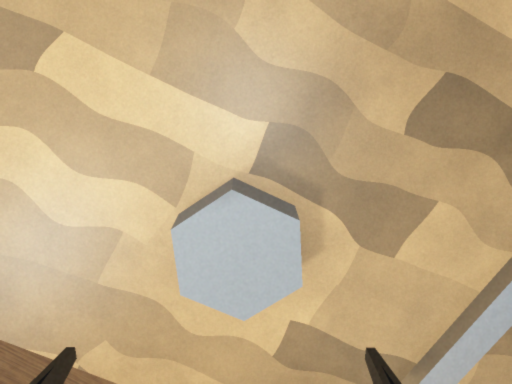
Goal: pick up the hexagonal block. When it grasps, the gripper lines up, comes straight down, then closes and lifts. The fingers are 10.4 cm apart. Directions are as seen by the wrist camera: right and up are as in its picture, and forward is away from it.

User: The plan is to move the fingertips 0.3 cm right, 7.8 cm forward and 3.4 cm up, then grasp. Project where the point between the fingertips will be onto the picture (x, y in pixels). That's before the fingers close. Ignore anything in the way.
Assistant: (238, 235)

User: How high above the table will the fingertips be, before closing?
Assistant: 1.0 cm

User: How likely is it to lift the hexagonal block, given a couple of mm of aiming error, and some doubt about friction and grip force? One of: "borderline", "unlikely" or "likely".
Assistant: likely

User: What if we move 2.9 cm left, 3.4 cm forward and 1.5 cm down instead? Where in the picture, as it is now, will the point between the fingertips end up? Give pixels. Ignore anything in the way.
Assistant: (163, 356)

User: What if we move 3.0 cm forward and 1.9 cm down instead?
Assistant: (227, 369)
